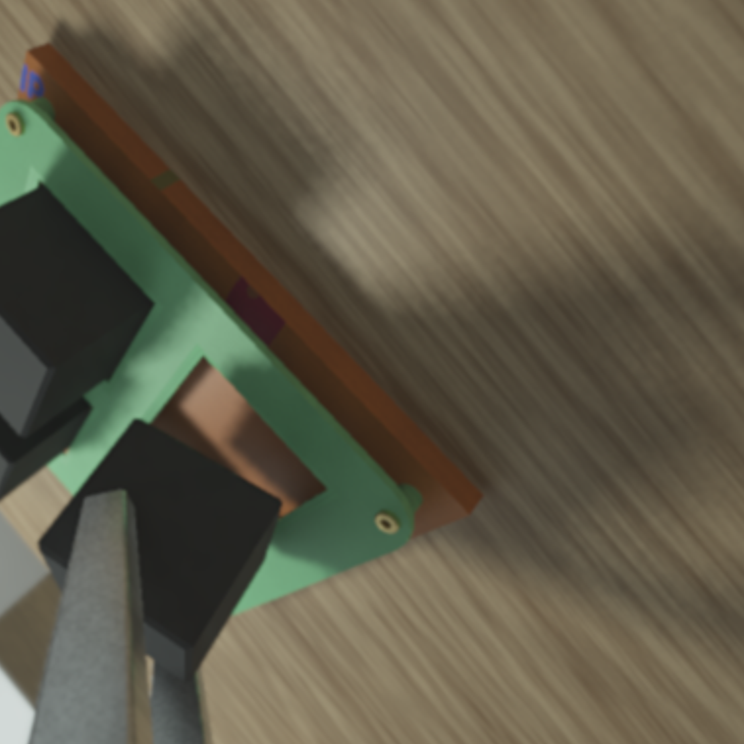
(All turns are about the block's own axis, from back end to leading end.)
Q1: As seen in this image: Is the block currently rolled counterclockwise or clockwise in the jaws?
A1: Clockwise
